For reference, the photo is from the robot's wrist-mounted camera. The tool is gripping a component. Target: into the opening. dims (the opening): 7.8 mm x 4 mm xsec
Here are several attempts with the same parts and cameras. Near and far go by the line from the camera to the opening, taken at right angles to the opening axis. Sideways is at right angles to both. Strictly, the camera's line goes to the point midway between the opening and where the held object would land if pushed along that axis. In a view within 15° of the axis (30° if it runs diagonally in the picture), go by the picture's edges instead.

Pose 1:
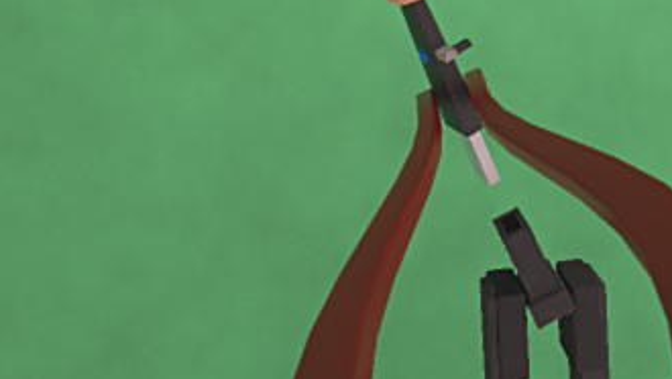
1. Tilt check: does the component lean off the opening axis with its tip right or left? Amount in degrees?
Left, 1.9°
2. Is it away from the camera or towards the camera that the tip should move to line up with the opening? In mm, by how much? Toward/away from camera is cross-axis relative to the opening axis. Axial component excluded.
Towards, 1.9 mm
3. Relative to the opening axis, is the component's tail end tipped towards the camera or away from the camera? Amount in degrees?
Towards, 6.1°
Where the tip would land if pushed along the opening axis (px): [508, 219]
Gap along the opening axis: 12.3 mm

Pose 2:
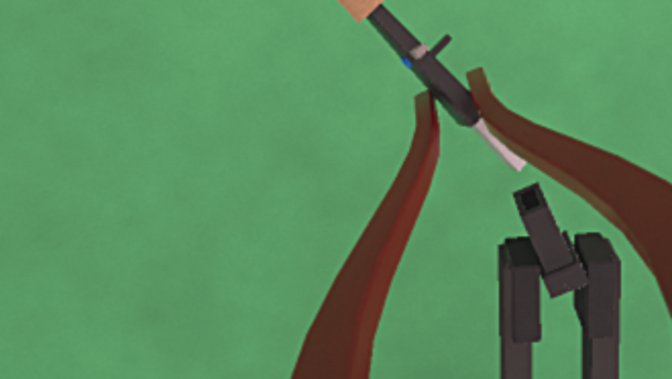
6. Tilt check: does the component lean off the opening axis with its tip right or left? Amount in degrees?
Right, 18.3°
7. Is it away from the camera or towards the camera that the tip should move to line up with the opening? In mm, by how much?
Away, 5.5 mm
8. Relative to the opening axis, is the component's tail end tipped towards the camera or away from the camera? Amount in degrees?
Away, 10.8°
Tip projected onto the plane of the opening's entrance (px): [538, 209]
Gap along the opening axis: 13.2 mm

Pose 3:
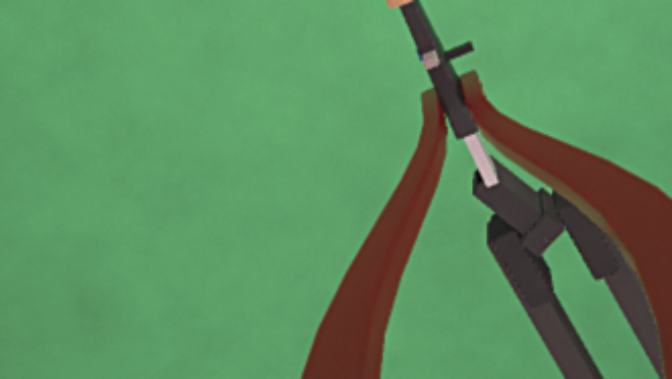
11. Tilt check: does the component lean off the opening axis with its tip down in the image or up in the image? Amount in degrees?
Down, 23.4°
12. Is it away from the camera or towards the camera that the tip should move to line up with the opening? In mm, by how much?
Away, 11.9 mm
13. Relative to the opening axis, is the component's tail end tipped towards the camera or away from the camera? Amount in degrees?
Towards, 15.5°
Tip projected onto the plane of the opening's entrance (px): [494, 180]
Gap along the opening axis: 1.1 mm

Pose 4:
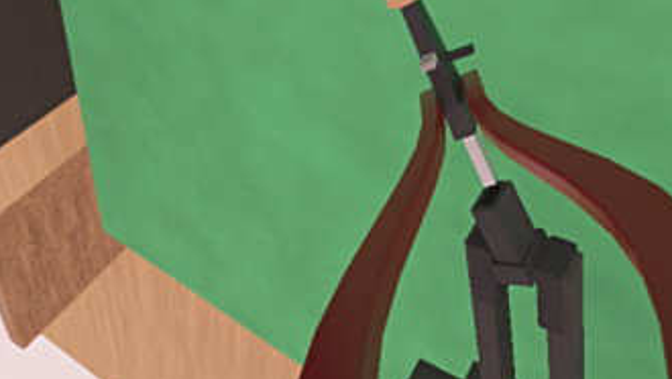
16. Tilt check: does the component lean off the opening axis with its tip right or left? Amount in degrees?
Left, 1.9°
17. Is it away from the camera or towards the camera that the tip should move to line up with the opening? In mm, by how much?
Away, 5.6 mm
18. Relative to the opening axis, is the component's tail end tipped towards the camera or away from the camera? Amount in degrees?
Away, 0.1°
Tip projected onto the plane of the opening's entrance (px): [503, 203]
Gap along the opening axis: 8.1 mm

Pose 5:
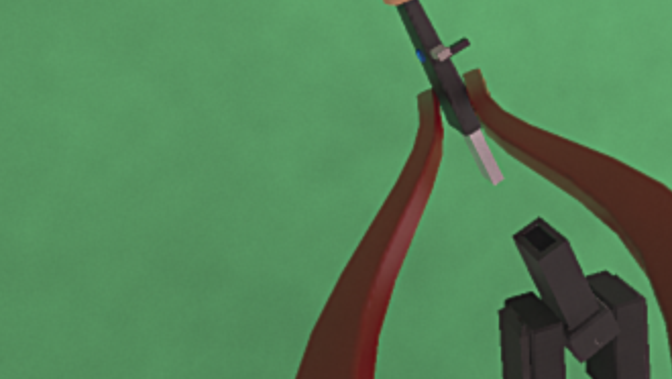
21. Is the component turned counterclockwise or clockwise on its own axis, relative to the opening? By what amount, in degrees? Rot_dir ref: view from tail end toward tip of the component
Counterclockwise, 0.4°
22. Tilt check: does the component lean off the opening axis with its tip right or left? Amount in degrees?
Right, 0.7°
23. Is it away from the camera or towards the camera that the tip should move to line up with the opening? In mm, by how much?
Towards, 28.7 mm
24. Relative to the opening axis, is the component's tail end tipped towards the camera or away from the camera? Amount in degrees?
Away, 0.4°
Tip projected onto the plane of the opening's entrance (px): [493, 178]
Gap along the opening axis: 0.2 mm

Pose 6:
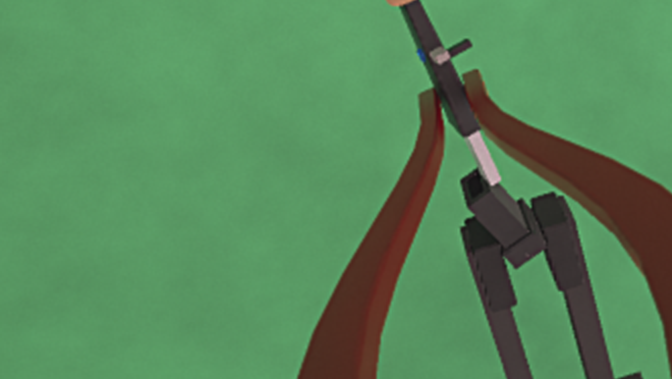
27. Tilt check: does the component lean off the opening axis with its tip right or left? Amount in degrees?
Left, 15.7°
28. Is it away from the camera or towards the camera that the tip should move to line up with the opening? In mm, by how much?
Away, 6.3 mm
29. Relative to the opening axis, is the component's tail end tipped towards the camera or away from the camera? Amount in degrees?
Away, 4.0°
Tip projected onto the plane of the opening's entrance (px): [497, 183]
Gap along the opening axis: 2.5 mm
